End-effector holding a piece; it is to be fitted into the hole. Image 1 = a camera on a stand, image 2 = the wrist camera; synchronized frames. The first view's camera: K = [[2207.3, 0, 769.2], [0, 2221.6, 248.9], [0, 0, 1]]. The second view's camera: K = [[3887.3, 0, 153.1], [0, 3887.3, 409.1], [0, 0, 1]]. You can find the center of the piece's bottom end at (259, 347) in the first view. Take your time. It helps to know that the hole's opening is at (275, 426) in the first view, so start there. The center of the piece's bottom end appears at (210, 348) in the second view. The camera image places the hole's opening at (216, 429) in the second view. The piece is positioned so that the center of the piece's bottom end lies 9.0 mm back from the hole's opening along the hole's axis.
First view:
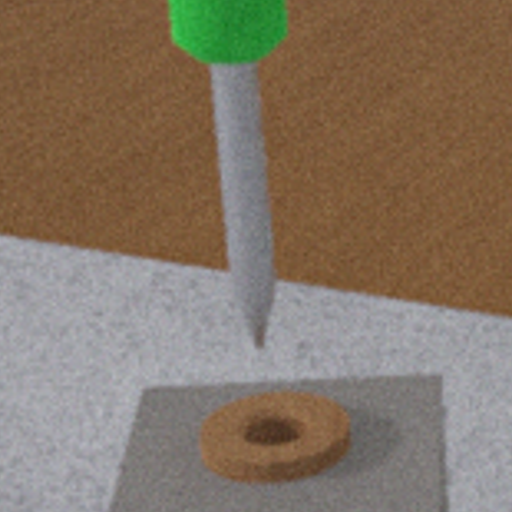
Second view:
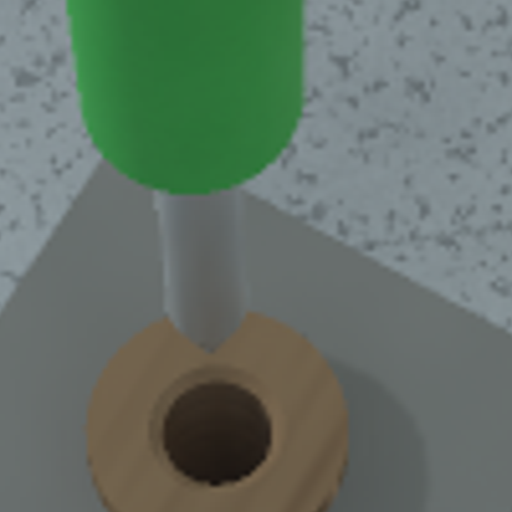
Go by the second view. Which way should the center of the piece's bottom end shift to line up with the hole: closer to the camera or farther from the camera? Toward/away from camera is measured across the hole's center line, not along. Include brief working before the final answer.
The second view: tip at (210, 348), hole at (216, 429)
The first view: tip at (259, 347), hole at (275, 426)
Let g be the gap along the axis, d the offset away from the second view's camera, and s the offset to the right in the second view
s ≈ 0.0 mm
In the second view it looks 4.9 mm out along the axis: 0.35 g + 0.94 d = 4.9
In the first view it looks 8.7 mm out along the axis: 0.88 g + 0.42 d + 0.22 s = 8.7
Solving: g = 9.0 mm, d = 1.9 mm
Answer: Closer
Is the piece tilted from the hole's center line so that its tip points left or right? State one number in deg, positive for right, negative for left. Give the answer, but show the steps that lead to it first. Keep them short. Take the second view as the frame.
Tip at (210, 348)
30 mm back along its center line: (195, 140)
If it were straight, that would be at (195, 140)
The difference has a component of 0.0 px right
At about 18.88 px/mm, that's 0.0 / 18.88 = 0.0 mm
Its upper end leans asin(0.0 / 30) = 0° that way
Answer: 0
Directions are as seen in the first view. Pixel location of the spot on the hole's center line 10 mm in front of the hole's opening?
(267, 345)
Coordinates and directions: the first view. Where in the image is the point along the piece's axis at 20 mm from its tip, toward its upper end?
(244, 178)
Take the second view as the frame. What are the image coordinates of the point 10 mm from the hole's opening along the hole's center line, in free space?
(212, 370)
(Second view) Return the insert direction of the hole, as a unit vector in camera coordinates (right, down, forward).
[0.04, 0.35, 0.93]
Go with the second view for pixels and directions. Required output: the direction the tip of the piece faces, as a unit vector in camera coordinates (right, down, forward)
[0.04, 0.35, 0.93]
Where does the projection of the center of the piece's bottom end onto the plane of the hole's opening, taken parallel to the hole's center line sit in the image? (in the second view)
(214, 401)
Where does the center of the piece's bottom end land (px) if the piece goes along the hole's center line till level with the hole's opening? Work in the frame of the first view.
(266, 420)
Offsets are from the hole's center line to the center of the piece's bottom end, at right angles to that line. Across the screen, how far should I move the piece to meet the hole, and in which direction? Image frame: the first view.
0.9 mm to the right
